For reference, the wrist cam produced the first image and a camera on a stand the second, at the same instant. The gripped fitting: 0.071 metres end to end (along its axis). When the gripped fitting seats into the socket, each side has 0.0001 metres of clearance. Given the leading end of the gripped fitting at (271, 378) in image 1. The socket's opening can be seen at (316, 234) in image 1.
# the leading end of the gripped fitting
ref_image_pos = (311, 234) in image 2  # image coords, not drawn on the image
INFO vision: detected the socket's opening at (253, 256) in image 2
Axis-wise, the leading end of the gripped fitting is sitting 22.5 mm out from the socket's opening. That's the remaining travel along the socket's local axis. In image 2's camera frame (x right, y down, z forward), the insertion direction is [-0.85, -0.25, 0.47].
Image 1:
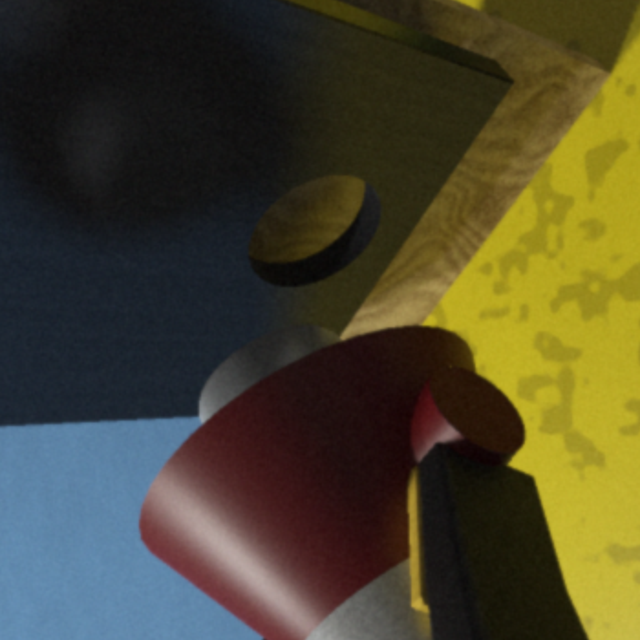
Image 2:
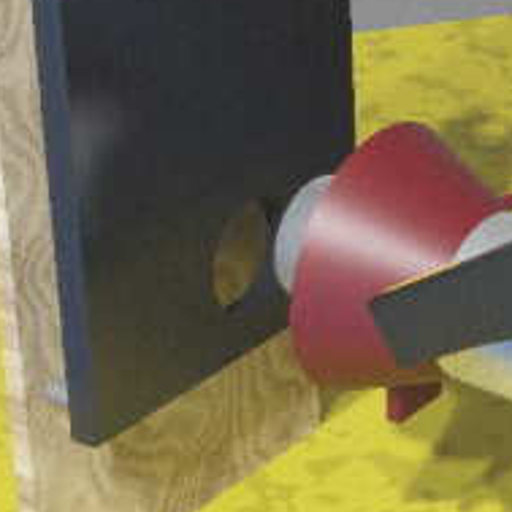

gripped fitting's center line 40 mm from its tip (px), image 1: (413, 611)
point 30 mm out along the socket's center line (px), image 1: (401, 370)
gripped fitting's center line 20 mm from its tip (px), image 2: (400, 266)
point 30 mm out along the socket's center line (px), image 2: (379, 294)
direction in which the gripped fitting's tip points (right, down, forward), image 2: [-0.85, -0.30, 0.43]
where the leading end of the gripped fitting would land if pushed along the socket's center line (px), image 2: (215, 206)
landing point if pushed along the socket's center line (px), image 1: (214, 272)

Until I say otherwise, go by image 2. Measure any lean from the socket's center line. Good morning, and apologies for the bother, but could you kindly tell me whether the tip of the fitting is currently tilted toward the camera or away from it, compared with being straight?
Toward

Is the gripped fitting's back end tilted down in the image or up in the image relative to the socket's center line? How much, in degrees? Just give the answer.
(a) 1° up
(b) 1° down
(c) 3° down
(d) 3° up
c

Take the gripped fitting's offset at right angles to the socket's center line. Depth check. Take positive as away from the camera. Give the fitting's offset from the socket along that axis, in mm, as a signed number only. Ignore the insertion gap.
-16

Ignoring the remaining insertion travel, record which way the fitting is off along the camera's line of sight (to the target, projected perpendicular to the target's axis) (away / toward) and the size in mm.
Toward, 16 mm

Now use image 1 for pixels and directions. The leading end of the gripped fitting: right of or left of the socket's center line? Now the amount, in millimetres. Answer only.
left, 17 mm

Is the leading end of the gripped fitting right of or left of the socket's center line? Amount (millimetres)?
left, 17 mm
